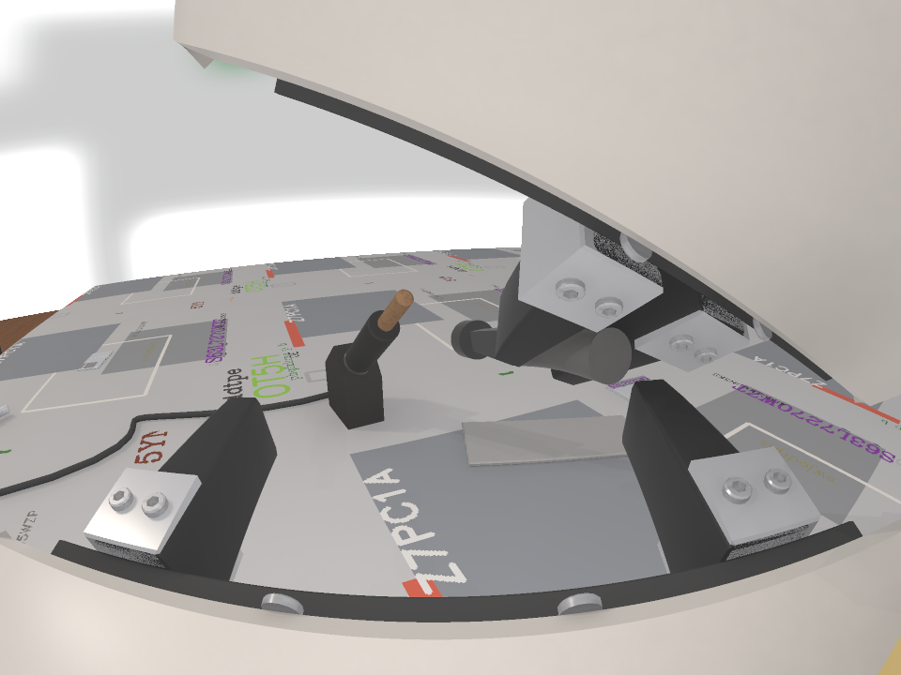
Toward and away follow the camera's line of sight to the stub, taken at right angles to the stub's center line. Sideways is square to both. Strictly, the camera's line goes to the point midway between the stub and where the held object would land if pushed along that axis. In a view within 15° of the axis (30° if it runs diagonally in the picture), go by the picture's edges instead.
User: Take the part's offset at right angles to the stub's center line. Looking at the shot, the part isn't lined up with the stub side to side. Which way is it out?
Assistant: Right
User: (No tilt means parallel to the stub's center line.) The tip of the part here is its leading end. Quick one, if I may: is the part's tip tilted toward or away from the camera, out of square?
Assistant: Away
